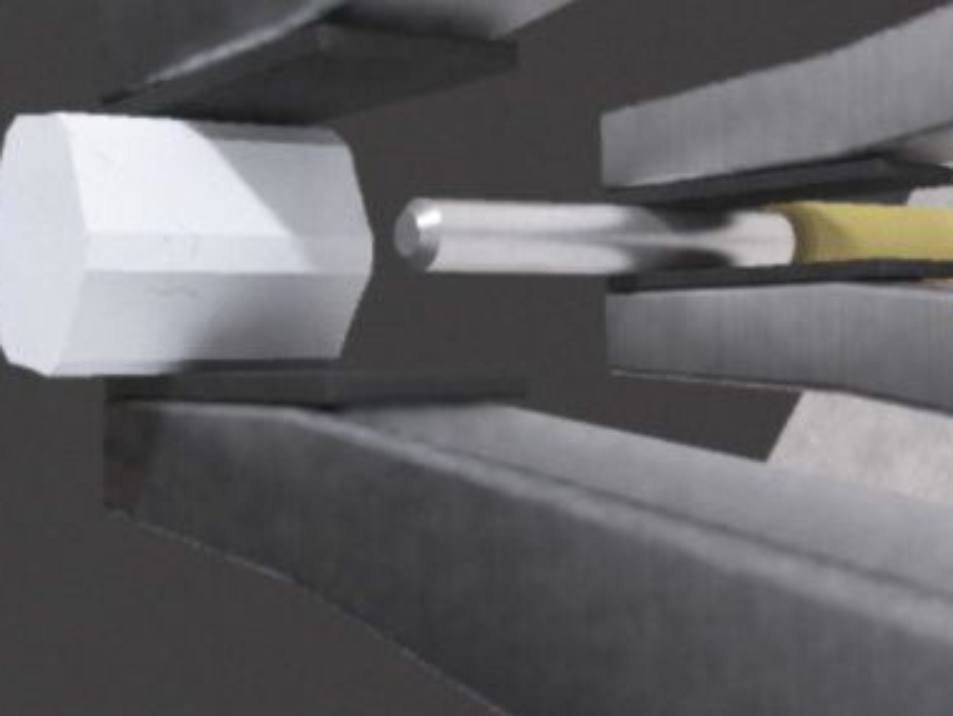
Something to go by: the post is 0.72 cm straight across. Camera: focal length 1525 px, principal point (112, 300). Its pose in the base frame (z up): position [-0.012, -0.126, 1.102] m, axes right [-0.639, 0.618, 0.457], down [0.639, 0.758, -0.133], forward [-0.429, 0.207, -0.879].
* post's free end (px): (406, 234)
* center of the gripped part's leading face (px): (302, 248)
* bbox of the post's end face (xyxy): [394, 212, 419, 255]
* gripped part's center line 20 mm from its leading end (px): (53, 242)
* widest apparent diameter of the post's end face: 43 px
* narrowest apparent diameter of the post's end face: 25 px
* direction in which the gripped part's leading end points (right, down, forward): [0.91, 0.00, 0.41]
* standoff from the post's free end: 28.3 mm
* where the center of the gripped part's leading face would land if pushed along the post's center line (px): (599, 254)
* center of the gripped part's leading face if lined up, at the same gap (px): (146, 227)

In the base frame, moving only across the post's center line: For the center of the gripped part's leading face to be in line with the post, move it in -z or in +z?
-z

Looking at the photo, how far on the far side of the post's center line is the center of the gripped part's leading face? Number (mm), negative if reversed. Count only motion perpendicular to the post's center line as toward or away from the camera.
-26.9

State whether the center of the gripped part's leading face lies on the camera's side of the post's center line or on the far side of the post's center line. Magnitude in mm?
camera's side, 26.9 mm

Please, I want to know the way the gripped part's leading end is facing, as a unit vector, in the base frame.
[-0.76, 0.65, 0.05]

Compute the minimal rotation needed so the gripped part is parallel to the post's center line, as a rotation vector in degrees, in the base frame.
[0, 0, 0]
